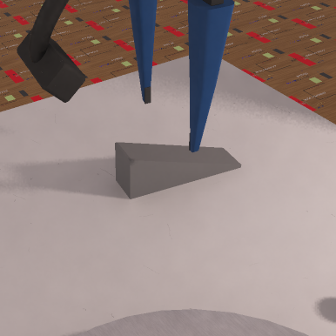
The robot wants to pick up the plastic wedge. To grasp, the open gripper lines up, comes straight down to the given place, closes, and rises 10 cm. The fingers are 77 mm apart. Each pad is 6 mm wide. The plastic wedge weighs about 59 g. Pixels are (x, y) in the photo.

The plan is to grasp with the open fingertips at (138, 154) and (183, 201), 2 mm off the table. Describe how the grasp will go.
It's held firmly, and lifts cleanly.
